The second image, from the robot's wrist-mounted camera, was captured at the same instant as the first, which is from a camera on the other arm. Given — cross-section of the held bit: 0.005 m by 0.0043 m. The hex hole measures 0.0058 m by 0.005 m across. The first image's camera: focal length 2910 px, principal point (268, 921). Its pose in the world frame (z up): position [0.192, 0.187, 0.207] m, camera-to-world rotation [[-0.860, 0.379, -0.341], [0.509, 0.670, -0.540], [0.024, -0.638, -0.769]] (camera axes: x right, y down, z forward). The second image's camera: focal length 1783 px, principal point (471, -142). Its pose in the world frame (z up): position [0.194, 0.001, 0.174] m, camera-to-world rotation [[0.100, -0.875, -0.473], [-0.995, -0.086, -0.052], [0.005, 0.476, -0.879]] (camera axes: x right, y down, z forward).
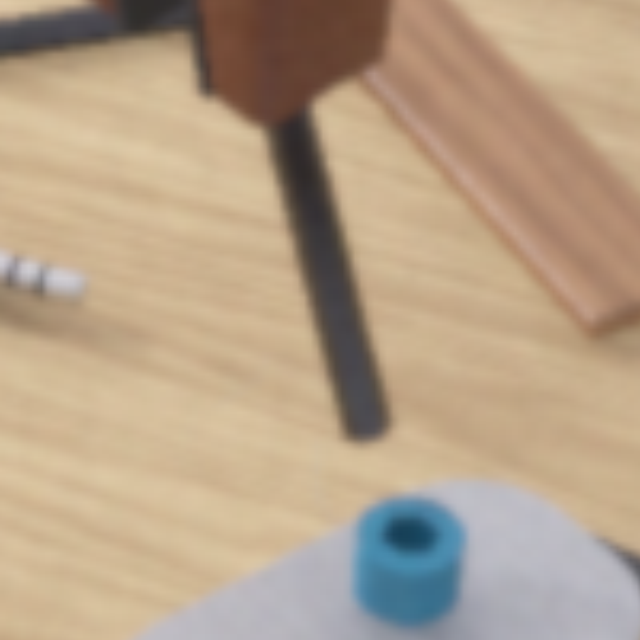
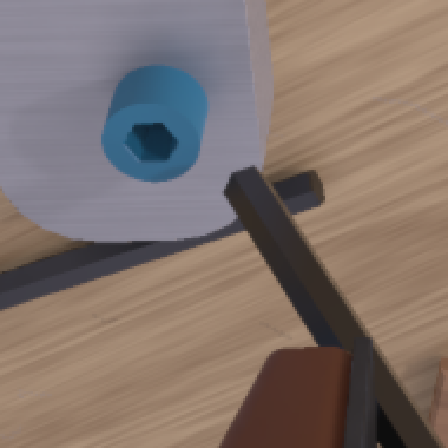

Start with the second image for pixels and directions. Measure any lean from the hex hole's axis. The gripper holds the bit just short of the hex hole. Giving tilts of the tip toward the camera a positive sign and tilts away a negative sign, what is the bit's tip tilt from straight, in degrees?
-7.5°
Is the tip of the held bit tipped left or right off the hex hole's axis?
Left
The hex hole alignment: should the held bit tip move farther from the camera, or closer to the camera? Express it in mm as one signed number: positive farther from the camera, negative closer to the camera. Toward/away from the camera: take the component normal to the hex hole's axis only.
-0.3
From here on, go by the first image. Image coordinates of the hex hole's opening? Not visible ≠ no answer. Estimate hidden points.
(410, 533)
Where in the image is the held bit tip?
(369, 436)
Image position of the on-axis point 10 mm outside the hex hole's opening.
(417, 452)
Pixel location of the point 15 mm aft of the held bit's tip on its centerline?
(330, 285)
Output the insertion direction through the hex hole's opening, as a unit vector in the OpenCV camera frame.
[-0.02, 0.64, 0.77]
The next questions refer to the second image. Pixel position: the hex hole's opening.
(151, 143)
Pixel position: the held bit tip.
(243, 183)
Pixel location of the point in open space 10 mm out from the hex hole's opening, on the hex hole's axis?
(135, 204)
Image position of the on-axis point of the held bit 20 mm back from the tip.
(318, 299)
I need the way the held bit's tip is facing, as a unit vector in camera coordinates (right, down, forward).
[-0.46, -0.41, 0.79]
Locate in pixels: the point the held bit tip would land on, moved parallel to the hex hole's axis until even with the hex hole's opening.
(247, 163)
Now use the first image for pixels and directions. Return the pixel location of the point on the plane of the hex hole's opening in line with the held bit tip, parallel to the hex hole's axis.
(368, 463)
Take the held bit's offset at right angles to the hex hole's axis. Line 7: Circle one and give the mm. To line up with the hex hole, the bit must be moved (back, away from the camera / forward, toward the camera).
Forward, toward the camera, 9.4 mm
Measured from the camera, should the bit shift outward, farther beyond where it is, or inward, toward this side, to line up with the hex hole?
Inward
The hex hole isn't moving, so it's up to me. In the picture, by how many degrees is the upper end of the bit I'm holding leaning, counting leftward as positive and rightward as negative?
17.7°
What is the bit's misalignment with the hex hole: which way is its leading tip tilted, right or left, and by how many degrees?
Right, 17.7 degrees
